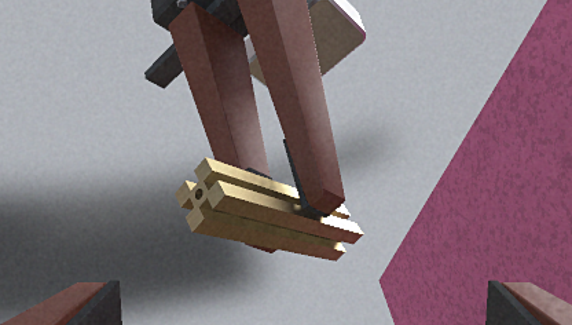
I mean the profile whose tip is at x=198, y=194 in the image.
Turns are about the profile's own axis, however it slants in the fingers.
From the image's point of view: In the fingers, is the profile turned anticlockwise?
yes
